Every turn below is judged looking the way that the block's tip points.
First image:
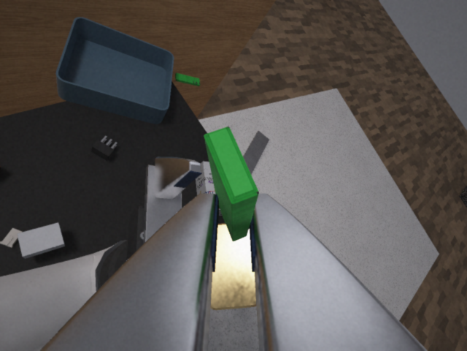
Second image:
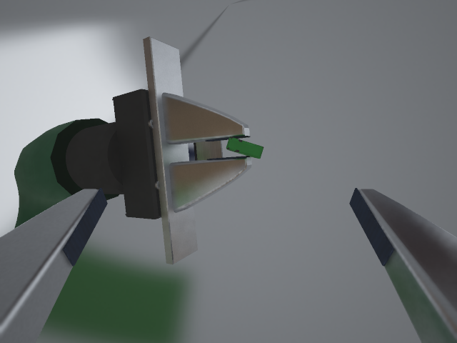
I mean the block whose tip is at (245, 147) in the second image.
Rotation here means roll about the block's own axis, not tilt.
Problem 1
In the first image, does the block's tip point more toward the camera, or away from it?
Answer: away
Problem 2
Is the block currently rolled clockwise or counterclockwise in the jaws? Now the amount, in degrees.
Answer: counterclockwise, 22°
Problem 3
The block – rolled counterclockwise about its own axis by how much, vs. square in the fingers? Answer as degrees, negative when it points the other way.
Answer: 22
